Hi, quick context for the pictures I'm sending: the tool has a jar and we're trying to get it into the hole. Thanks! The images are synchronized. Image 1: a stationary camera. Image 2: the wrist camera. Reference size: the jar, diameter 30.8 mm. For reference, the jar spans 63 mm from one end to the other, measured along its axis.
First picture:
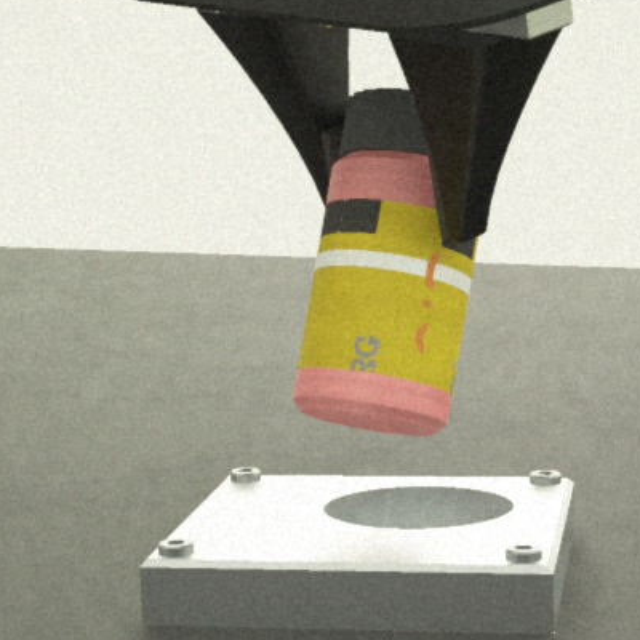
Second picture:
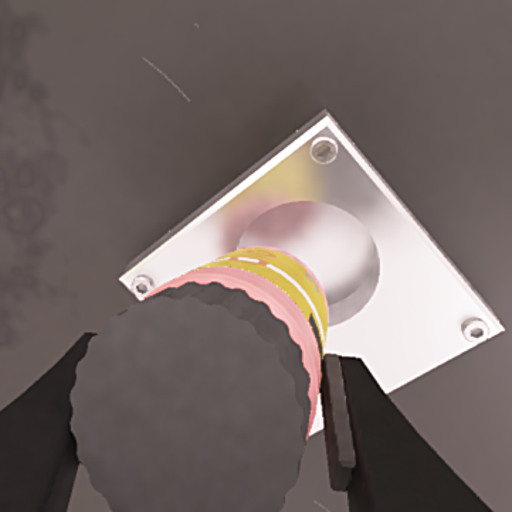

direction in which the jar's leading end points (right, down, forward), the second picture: [0.26, 0.05, 0.96]
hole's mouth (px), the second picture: (305, 267)
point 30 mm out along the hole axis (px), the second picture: (308, 335)
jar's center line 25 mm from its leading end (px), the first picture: (389, 297)
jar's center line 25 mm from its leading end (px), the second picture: (241, 337)
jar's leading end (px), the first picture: (367, 422)

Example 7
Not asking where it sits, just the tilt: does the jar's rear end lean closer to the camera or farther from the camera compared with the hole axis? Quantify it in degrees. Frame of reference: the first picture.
18 deg farther

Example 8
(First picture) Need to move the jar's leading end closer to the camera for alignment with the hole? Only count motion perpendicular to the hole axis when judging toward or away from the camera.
yes

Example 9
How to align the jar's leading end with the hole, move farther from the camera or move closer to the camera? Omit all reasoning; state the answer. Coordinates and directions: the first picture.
closer
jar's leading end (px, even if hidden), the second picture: (262, 310)
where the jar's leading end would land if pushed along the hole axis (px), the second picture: (266, 277)
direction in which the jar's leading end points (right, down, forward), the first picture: [-0.17, 0.98, -0.07]
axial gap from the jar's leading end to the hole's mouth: 15.9 mm
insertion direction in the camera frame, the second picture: [0.17, -0.29, 0.94]
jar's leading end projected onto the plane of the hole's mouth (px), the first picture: (369, 501)
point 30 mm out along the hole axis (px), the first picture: (415, 354)

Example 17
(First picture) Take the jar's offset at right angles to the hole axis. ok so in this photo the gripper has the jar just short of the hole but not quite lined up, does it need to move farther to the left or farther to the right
farther to the right

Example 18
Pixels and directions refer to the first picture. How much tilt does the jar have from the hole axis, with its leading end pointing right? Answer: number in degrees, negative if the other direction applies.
-11

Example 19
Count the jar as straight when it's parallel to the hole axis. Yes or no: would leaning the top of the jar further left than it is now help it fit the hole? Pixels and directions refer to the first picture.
yes
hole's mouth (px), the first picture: (418, 506)

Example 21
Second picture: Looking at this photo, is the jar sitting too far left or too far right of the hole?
It's sitting too far left.
